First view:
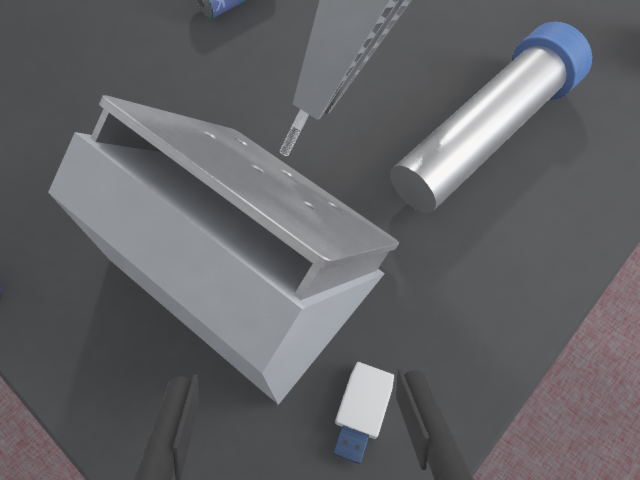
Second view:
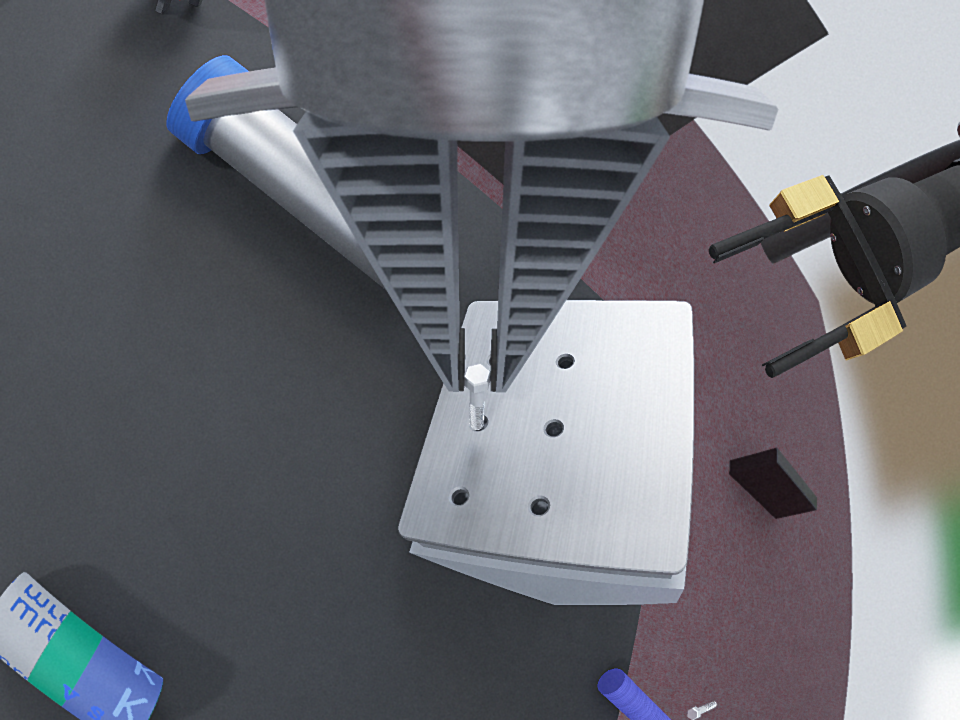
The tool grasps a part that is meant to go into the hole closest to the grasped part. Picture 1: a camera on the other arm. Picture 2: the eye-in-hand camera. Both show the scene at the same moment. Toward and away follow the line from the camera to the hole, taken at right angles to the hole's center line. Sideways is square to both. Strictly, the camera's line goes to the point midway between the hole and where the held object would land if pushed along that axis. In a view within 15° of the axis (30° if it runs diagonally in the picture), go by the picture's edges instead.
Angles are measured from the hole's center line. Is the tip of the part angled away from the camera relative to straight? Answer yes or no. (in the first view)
yes
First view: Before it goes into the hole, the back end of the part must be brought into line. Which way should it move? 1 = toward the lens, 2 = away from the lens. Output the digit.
2
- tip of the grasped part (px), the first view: [284, 153]
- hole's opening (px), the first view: [286, 173]
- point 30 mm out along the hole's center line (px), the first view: [317, 118]
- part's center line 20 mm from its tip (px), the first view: [301, 117]
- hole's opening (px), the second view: [478, 423]
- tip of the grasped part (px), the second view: [476, 424]
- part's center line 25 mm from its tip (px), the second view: [477, 383]
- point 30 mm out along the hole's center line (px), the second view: [454, 377]
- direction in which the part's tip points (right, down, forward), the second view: [-0.01, 0.63, 0.78]
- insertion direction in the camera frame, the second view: [0.26, 0.60, 0.76]
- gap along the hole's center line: 8 mm
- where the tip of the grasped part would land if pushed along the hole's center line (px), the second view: [482, 435]
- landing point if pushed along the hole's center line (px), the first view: [276, 167]
